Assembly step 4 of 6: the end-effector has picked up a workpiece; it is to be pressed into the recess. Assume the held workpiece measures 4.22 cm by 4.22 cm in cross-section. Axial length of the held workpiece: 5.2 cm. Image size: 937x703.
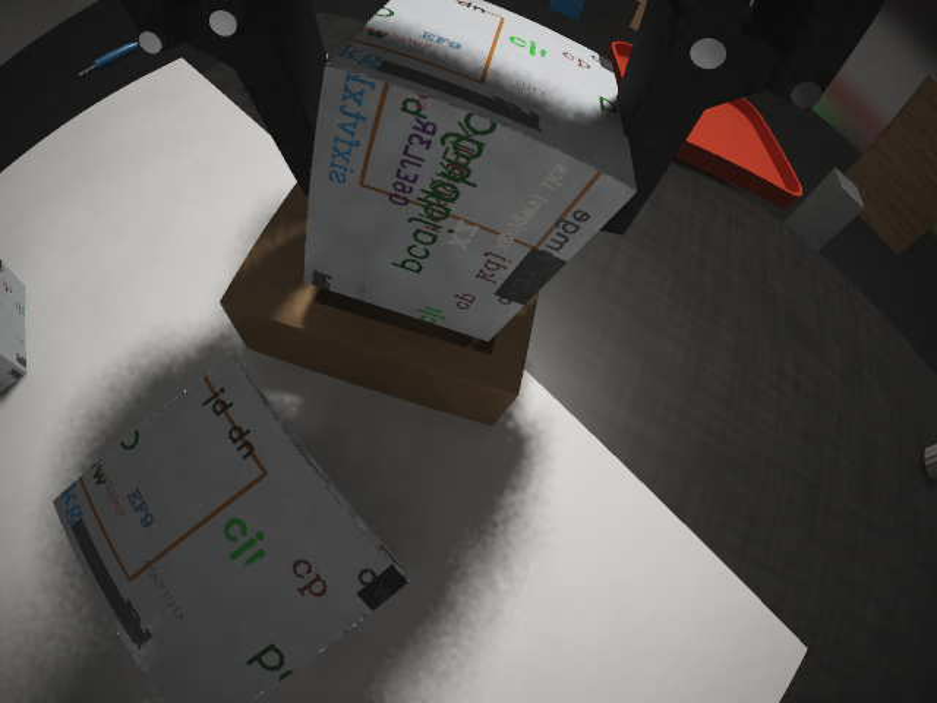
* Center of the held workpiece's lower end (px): [419, 238]
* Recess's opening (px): [427, 256]
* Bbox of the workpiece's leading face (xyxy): [303, 156, 508, 341]
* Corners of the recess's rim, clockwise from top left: [378, 182], [522, 223], [491, 355], [313, 301]
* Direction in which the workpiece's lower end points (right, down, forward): [-0.34, 0.37, 0.86]
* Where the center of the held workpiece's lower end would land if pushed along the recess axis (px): [417, 255]
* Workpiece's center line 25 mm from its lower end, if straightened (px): [429, 157]
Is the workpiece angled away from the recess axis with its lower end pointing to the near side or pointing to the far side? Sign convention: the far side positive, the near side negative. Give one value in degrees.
2
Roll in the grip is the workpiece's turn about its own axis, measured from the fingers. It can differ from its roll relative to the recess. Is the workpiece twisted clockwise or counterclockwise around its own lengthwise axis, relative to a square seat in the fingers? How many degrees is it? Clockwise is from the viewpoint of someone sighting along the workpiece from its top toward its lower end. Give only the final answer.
0°
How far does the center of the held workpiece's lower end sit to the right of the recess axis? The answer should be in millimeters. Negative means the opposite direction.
-2.6
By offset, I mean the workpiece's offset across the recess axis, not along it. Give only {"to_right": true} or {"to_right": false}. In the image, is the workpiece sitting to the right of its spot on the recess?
{"to_right": false}
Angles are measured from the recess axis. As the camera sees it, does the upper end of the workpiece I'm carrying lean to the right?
Yes
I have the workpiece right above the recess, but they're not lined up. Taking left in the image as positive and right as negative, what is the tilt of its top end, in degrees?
-11°
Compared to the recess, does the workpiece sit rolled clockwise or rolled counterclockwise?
Counterclockwise
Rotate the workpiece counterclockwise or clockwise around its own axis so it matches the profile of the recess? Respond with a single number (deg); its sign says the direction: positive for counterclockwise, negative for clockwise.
-5
